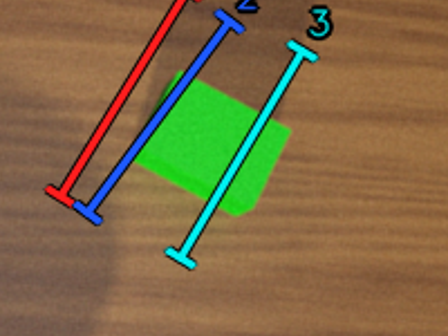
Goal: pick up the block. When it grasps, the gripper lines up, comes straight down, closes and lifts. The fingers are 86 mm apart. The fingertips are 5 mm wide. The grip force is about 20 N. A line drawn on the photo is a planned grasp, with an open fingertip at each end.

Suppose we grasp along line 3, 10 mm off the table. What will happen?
It's held firmly, and lifts cleanly.
